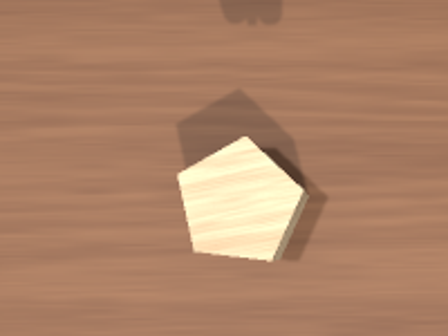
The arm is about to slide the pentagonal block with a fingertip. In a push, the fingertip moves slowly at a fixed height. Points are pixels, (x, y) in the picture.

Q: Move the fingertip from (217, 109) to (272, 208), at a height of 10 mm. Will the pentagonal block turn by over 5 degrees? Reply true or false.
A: true
